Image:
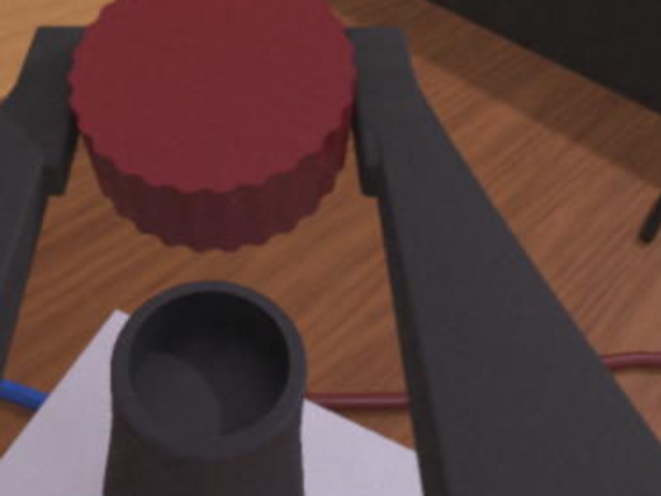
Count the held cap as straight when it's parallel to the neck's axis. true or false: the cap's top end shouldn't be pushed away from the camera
false
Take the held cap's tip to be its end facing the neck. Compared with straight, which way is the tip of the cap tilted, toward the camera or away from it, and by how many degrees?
Away from the camera, 18°
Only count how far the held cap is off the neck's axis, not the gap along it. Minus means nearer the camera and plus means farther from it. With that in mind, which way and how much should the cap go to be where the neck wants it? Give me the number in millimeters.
-6.9 mm
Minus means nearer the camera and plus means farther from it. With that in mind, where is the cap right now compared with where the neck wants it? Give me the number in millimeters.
+6.9 mm
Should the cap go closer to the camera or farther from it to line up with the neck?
Closer
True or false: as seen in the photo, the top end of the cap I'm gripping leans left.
True
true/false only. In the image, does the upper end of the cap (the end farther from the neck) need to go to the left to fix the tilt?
false
